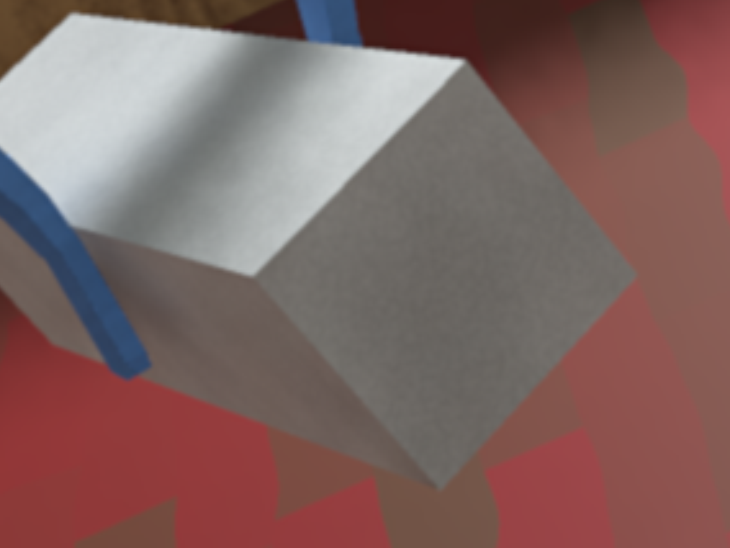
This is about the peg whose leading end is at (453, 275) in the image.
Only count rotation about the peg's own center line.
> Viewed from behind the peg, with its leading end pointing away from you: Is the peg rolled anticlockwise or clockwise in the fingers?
Clockwise

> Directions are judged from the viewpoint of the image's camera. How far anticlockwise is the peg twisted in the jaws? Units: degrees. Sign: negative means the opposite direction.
16

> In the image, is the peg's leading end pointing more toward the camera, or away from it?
Toward

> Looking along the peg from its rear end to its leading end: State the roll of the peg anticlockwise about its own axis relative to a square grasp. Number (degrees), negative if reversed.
-16

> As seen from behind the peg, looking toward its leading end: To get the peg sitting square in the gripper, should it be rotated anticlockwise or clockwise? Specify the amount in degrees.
16° anticlockwise
